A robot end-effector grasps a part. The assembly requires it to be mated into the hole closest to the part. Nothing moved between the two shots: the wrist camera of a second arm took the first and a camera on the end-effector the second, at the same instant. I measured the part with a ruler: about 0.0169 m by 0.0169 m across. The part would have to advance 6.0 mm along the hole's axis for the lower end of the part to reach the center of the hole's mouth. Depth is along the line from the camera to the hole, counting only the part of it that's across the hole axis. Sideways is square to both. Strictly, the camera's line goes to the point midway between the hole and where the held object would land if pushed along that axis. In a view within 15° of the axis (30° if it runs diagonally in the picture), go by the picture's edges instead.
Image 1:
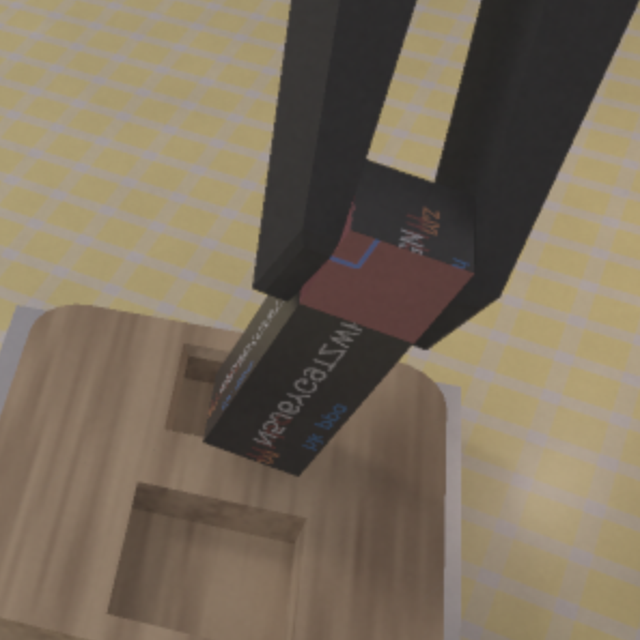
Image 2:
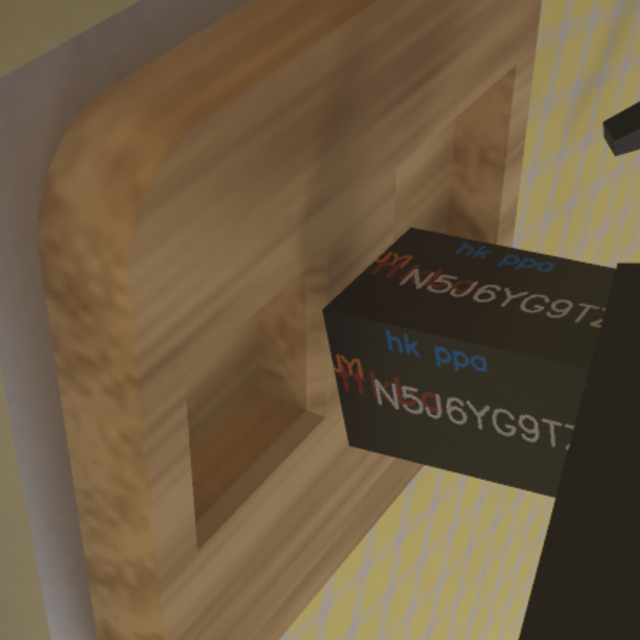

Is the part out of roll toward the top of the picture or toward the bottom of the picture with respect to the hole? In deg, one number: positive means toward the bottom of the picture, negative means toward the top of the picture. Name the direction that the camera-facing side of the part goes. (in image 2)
0
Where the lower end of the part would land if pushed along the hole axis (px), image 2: (328, 315)
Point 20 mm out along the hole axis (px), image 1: (268, 313)
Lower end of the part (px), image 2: (378, 335)
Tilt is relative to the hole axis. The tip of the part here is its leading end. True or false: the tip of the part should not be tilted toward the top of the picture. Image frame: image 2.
False
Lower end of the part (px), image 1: (255, 424)
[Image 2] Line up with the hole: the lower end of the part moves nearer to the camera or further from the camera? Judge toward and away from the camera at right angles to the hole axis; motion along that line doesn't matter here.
Nearer
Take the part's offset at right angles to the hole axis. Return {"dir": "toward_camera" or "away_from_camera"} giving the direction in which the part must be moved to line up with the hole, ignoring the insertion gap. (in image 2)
{"dir": "toward_camera"}
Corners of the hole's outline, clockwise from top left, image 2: (196, 379), (319, 268), (318, 415), (206, 531)
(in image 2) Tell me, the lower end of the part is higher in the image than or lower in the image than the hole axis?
Higher
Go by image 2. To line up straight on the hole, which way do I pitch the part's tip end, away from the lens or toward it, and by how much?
Toward the lens, 8°
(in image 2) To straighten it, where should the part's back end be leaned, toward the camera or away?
It should be leaned away from the camera.
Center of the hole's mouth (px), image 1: (238, 397)
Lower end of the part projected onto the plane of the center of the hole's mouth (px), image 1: (246, 447)
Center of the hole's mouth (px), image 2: (263, 399)
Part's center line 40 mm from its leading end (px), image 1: (389, 245)
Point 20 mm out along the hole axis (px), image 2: (440, 473)
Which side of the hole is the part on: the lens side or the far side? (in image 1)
the lens side
